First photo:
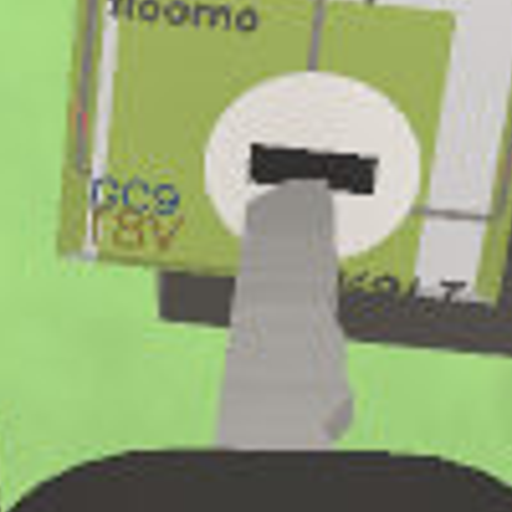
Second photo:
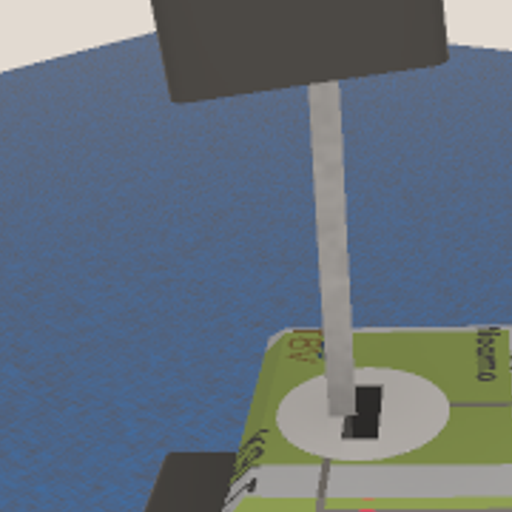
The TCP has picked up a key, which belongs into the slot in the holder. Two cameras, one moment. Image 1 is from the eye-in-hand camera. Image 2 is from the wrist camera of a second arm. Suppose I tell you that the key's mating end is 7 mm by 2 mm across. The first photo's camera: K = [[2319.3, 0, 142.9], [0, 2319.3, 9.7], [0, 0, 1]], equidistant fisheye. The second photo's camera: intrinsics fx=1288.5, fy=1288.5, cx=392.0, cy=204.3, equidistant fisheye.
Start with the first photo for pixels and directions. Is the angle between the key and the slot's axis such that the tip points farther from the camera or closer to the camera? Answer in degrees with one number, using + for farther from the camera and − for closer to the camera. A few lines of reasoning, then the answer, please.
If it were straight, the key would be seen about 29° from end-on
It's seen about 29° from end-on
Its rear end leans 29 - 29 = 0°
Answer: 0
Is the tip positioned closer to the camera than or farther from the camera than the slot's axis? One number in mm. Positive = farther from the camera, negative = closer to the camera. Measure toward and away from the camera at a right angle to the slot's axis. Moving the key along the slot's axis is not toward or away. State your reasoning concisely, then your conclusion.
The first photo: tip at (308, 193), slot at (312, 169)
The second photo: tip at (342, 409), slot at (362, 411)
Let g be the gap along the axis, d the offset away from the first photo's camera, and s the offset to the right in the first photo
s ≈ -0.2 mm
In the first photo it looks 1.4 mm out along the axis: 0.48 g + 0.88 d = 1.4
In the second photo it looks 0.3 mm out along the axis: 0.85 g - 0.53 s = 0.3
Solving: g = 0.2 mm, d = 1.5 mm
Answer: +1.5
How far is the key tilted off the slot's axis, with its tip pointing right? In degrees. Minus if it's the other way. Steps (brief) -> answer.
Tip at (308, 193)
20 mm back along its center line: (291, 377)
If it were straight, that would be at (305, 380)
The difference has a component of 13.9 px left
At about 19.05 px/mm, that's 13.9 / 19.05 = 0.7 mm
Its rear end leans asin(0.7 / 20) = 2° that way, so its tip points right
Answer: +2
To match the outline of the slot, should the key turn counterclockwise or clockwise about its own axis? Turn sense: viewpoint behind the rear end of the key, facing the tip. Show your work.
Across its tip, its midline runs from (291, 193) to (325, 193)
Matched to the slot, that would run from (291, 191) to (325, 195)
So it's rolled about 8° counterclockwise
Answer: Clockwise
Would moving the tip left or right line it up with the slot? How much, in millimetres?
Right, 0.2 mm
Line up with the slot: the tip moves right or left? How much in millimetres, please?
Right, 0.2 mm
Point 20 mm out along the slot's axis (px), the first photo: (310, 353)
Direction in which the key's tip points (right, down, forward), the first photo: [0.11, -0.41, 0.90]
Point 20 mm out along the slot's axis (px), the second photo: (348, 162)
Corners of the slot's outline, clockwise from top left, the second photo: (349, 385), (383, 385), (377, 439), (340, 440)
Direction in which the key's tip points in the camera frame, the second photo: [0.04, 0.93, 0.36]
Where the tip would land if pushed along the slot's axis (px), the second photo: (342, 411)
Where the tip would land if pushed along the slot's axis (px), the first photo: (308, 191)
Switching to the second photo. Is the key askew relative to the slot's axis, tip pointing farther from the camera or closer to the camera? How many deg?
Closer, 2 deg
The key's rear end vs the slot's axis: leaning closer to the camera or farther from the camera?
Farther
